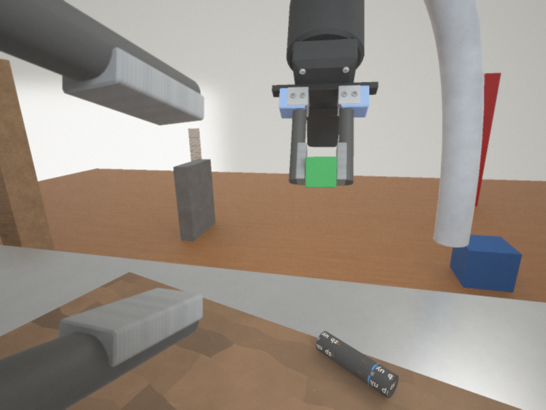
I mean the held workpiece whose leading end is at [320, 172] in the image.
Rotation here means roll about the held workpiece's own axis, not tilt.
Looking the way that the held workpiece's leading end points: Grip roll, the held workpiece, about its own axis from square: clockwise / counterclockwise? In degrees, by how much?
clockwise, 1°
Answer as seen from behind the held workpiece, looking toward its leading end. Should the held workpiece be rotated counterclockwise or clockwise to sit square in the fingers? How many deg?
counterclockwise, 1°
